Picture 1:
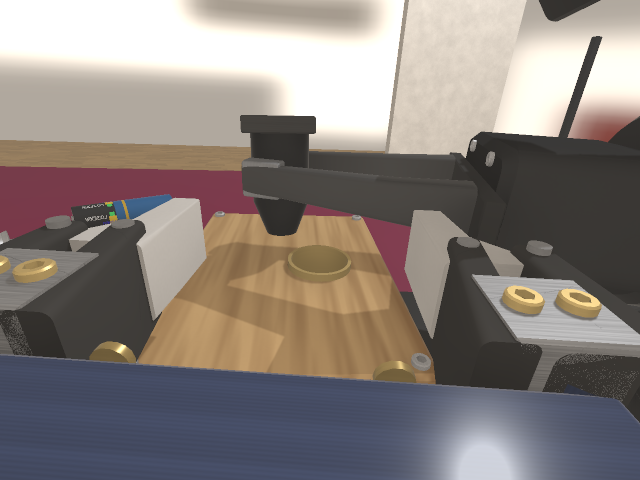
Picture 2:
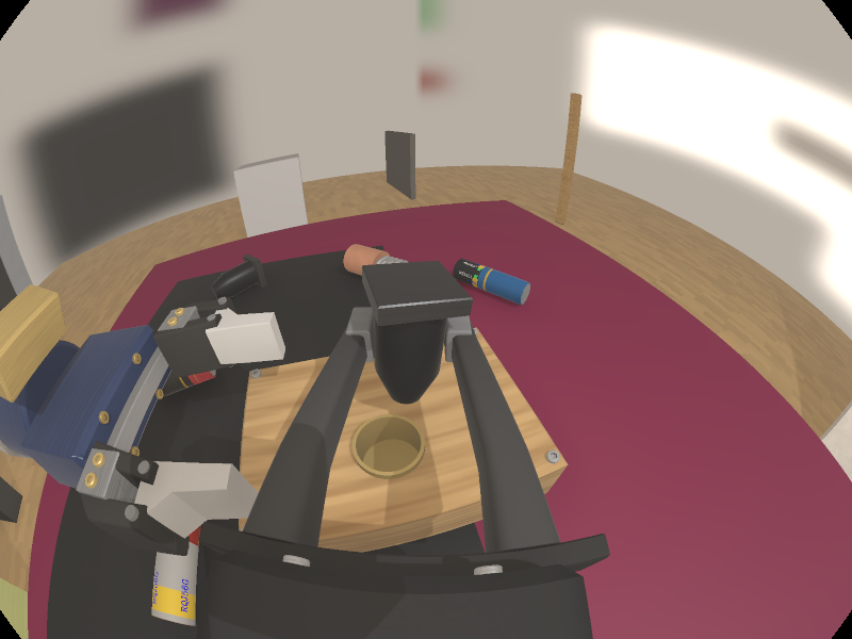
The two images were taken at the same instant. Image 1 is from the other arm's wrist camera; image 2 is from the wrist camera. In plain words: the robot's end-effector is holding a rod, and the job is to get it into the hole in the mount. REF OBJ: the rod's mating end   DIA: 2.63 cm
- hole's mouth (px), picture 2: (388, 443)
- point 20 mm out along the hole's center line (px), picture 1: (321, 219)
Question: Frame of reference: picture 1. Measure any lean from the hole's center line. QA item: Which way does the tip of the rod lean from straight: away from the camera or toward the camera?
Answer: The tip leans 6° toward the camera.
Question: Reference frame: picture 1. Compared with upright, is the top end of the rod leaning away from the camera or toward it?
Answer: away
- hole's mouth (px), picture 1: (319, 258)
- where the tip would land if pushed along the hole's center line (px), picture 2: (406, 403)
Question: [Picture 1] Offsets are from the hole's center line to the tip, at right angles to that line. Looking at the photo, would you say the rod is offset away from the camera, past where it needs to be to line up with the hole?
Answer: Yes
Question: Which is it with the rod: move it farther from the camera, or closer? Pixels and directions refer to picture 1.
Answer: Move it closer to the camera, 12 mm.
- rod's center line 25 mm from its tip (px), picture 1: (280, 180)
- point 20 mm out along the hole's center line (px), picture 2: (383, 414)
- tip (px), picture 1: (282, 231)
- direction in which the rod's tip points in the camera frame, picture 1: [-0.01, 0.95, 0.32]
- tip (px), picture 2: (405, 391)
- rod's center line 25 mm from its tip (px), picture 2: (408, 346)
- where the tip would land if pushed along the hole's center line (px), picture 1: (282, 246)
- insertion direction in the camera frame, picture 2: [0.00, 0.79, 0.61]
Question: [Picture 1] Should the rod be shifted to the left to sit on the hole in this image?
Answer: No
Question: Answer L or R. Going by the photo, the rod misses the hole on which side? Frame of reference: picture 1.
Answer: L
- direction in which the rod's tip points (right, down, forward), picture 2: [-0.09, 0.82, 0.56]
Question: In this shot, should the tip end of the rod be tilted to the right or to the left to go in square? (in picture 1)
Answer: It should be tilted to the left.
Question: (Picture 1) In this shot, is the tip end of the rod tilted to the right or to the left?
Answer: It's tilted to the right.
